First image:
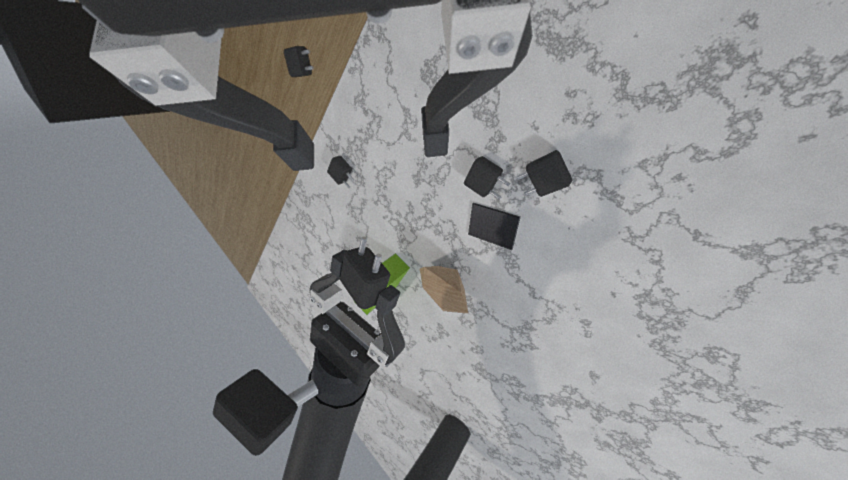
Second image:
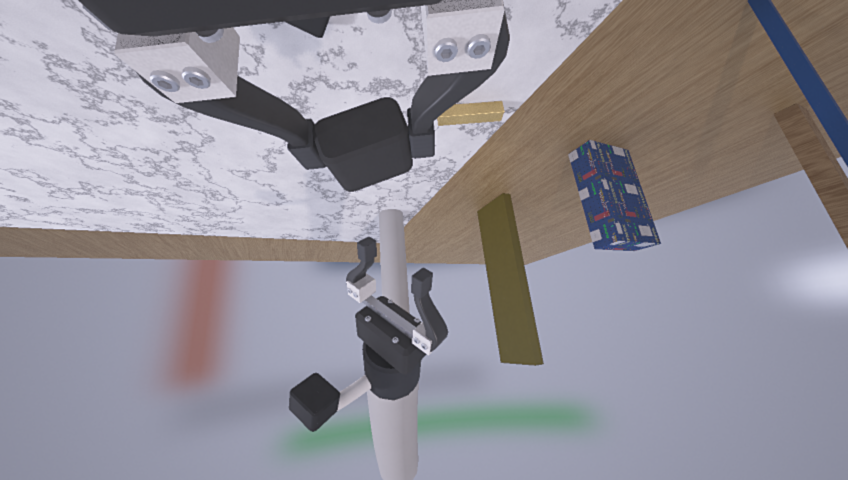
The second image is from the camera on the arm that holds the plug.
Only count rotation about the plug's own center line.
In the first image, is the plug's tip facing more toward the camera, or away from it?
Toward

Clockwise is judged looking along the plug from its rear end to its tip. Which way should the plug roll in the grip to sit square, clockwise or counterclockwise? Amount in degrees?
Clockwise, 15.4°

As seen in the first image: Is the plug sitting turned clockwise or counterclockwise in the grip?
Clockwise

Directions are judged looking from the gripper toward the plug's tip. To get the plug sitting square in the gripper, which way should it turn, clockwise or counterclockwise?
Clockwise
